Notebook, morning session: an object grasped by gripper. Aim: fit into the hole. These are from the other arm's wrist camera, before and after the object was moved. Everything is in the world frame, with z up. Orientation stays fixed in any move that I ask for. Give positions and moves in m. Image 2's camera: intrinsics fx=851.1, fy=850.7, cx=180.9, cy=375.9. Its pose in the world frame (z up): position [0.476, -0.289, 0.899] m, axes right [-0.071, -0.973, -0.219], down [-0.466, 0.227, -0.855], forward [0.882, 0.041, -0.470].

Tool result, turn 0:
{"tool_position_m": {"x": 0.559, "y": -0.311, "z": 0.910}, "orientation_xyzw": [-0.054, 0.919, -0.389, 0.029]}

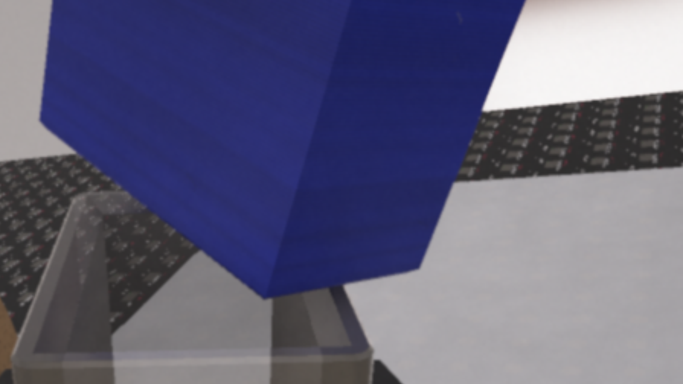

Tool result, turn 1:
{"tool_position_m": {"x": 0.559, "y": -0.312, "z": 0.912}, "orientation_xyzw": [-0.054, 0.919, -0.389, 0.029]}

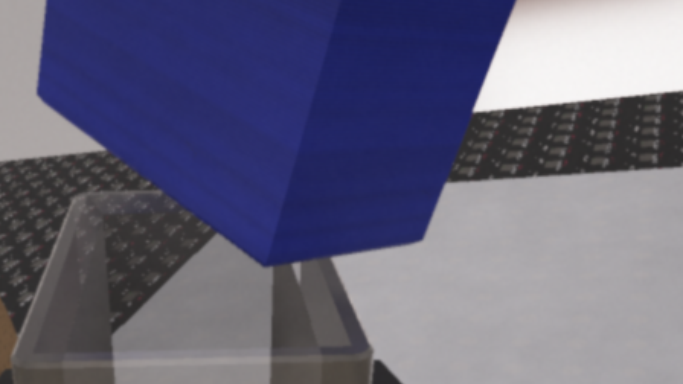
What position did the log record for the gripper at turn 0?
{"x": 0.559, "y": -0.311, "z": 0.910}

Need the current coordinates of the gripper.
{"x": 0.559, "y": -0.312, "z": 0.912}
